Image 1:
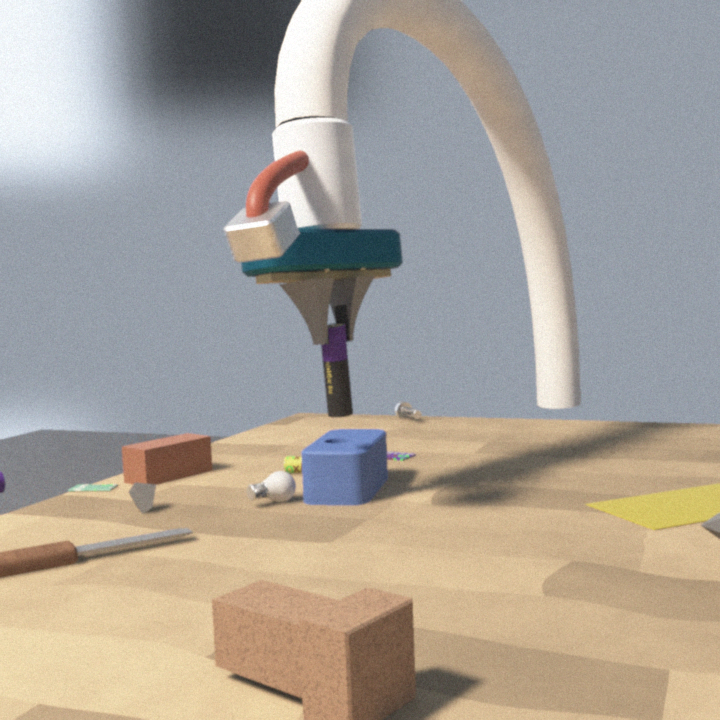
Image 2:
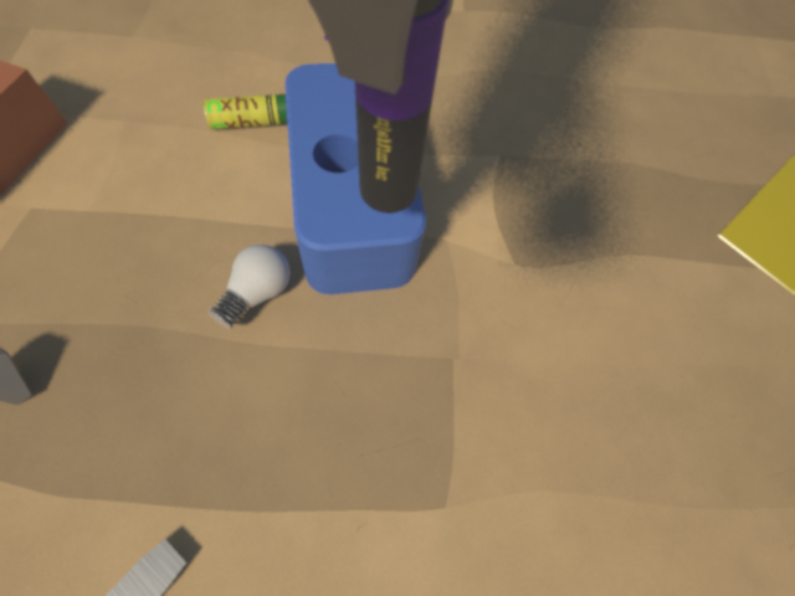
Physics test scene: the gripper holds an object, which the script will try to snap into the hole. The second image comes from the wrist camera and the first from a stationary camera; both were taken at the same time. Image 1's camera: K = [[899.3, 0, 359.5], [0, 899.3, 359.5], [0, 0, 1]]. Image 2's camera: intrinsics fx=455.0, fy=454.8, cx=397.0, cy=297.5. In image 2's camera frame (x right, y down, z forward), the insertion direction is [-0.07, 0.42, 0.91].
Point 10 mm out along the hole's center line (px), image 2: (336,134)

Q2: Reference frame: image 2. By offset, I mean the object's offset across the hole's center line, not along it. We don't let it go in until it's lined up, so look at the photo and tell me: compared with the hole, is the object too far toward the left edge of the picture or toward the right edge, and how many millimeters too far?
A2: Toward the right edge, 17.8 mm

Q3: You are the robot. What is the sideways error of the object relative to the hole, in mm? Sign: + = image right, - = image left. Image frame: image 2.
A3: +17.8 mm
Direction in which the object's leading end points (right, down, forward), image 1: [0.09, 0.98, 0.16]
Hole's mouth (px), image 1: (337,440)
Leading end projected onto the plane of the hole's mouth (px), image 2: (384,234)
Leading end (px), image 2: (388,188)

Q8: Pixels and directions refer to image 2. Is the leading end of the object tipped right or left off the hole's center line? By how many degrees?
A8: 1.4° right
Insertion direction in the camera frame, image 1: [0.04, 0.99, 0.09]
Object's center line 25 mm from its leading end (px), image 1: (337,380)
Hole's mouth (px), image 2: (337,153)
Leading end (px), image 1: (340,414)
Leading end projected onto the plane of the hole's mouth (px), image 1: (342,451)

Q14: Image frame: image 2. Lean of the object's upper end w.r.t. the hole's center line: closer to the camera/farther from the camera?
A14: Closer

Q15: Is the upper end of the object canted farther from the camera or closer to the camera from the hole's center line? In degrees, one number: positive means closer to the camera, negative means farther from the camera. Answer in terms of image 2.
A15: 4.7

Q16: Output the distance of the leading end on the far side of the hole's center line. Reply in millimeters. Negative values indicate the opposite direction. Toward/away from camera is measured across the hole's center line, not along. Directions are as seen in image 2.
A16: -37.8

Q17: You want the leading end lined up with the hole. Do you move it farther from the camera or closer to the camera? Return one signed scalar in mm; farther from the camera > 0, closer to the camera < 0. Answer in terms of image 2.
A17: 37.8
